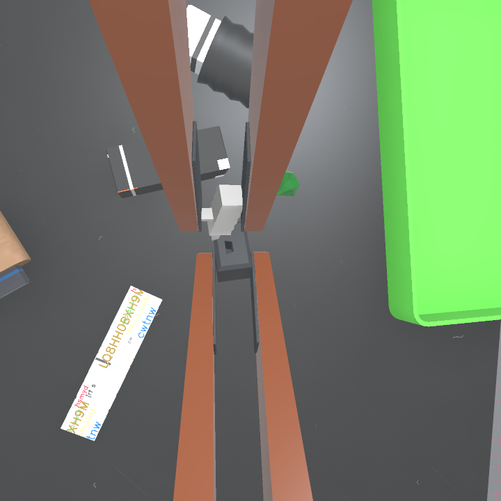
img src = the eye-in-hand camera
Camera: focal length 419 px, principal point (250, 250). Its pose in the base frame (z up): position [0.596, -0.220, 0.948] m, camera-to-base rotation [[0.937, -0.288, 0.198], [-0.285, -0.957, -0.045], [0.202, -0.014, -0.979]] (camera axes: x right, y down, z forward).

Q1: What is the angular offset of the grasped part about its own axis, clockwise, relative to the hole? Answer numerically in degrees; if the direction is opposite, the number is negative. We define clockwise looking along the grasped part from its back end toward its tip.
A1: 0

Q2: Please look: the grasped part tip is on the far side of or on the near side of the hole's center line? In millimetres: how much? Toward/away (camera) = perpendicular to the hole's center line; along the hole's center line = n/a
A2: far side, 2 mm

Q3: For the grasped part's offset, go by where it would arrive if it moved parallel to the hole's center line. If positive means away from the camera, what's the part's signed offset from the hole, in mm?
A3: +2 mm

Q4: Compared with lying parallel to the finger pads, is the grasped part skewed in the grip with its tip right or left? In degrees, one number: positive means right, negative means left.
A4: -13

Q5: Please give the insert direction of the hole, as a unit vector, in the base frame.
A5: [0.00, -0.40, -0.91]

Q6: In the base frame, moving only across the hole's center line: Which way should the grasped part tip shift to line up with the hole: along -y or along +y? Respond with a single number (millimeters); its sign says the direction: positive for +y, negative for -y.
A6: -3

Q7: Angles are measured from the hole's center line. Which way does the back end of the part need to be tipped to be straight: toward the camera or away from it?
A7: The back end needs to be tipped toward the camera.

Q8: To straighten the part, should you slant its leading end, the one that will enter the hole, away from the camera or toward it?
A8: away

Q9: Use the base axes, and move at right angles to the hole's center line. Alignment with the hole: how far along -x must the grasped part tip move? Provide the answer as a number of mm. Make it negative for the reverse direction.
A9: -6

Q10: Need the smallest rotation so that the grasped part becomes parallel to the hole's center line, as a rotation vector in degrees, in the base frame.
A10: [-2, -11, 5]

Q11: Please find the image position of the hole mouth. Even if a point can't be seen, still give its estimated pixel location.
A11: (229, 246)

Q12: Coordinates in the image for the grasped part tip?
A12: (214, 234)

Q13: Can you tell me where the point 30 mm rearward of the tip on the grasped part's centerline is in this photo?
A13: (230, 197)

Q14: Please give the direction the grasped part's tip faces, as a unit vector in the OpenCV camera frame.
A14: [-0.28, 0.42, 0.86]

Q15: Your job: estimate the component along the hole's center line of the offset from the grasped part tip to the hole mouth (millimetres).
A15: 9 mm

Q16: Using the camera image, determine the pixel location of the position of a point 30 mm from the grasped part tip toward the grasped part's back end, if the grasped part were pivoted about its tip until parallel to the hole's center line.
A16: (213, 198)

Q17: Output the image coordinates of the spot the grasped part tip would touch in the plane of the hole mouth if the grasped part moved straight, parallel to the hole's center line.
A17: (214, 243)
